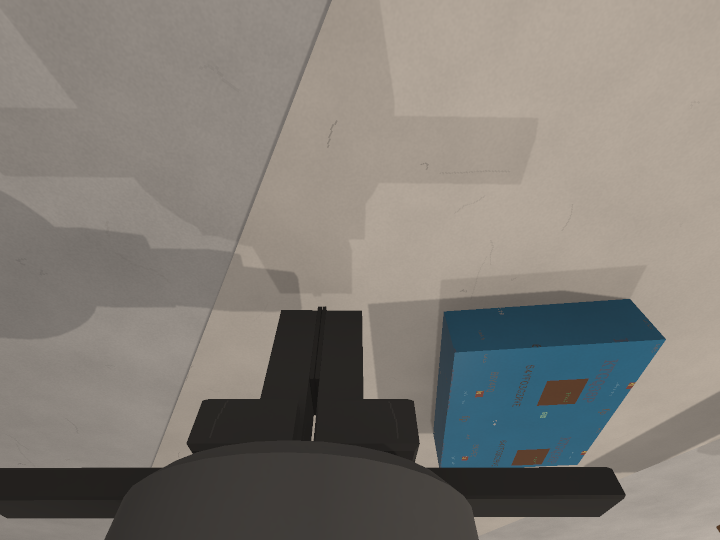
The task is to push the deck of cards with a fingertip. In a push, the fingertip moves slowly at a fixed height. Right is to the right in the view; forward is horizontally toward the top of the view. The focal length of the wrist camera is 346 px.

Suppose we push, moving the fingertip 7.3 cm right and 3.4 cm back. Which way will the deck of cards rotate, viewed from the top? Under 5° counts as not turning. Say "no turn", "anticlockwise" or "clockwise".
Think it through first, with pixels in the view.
The push goes from (323, 325) to (518, 384).
In the view, it goes mostly right.
The center of mass is at (519, 398). Projected to the push's height, it's at (522, 405).
The push's line passes above the center of mass.
Pushing right, above the center of mass, turns it clockwise.
Answer: clockwise
